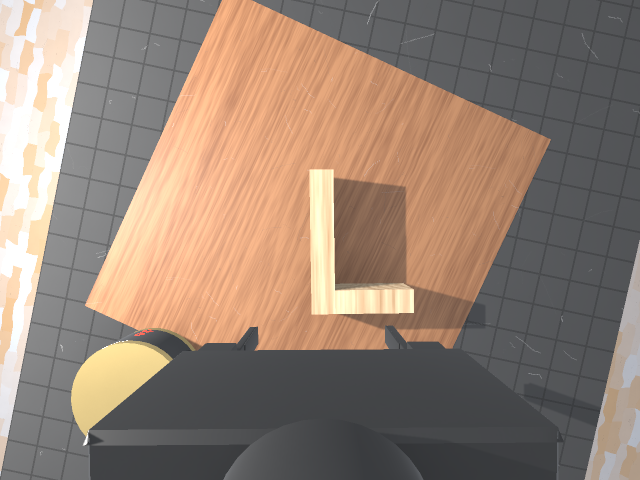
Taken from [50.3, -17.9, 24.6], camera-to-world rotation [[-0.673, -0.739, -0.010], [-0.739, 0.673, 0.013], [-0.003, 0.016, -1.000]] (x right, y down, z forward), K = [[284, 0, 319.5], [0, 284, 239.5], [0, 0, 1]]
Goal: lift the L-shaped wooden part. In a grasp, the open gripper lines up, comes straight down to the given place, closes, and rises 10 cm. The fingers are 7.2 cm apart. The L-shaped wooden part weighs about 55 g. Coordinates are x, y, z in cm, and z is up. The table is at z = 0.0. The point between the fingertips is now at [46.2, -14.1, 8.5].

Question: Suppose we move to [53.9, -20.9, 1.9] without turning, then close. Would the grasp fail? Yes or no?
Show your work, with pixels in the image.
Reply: Open fingertips: [273, 177] and [364, 176]
Their height above the table: 1.9 cm
Way in: clear.
The fingers overlap it by 1.1 cm from their tips.
Width at the pads: 1.8 cm
Once gripped, the pads press on it head-on.
Weight: about 55 g
Center of mass: [339, 261], 7.0 cm horizontally from the middle of where it's gripped
The pads can hold that.
Answer: No

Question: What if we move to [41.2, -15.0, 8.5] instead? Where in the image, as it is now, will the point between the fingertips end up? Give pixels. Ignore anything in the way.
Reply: [392, 388]

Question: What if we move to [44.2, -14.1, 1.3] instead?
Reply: [337, 321]

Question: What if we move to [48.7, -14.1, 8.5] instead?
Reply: [291, 301]

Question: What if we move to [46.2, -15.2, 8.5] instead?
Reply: [336, 321]

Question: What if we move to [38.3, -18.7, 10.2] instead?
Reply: [491, 399]

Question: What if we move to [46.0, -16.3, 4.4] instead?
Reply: [345, 295]

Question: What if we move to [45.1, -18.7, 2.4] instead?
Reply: [373, 278]

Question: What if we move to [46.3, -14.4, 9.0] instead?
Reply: [323, 332]
